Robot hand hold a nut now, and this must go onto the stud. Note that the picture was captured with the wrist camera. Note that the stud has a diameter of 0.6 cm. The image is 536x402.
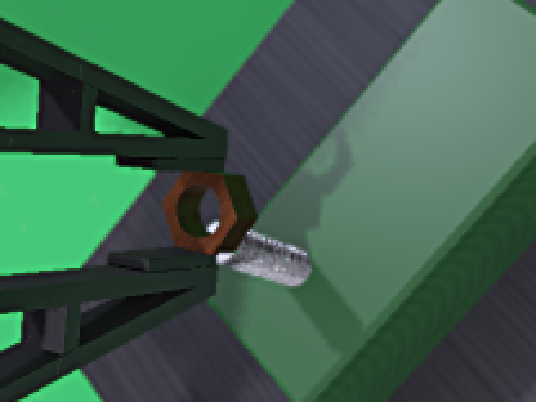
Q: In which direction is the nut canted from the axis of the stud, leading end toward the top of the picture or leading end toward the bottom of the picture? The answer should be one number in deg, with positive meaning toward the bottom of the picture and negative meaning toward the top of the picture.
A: -12.6
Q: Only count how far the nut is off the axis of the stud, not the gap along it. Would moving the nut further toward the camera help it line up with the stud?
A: No
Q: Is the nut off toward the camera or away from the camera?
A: toward the camera
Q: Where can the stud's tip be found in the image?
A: (219, 241)
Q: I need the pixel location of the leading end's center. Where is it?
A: (221, 210)
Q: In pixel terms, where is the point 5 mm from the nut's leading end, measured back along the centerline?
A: (198, 211)
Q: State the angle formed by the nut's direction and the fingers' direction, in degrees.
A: 0.0°
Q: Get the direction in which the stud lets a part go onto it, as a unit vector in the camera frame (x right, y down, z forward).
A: [0.61, 0.26, 0.75]
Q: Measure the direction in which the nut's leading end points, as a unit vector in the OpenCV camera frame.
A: [0.64, 0.04, 0.77]
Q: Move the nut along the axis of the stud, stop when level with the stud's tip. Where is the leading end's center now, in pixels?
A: (266, 227)
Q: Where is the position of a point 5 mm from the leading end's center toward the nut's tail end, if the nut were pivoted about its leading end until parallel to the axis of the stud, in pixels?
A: (199, 201)
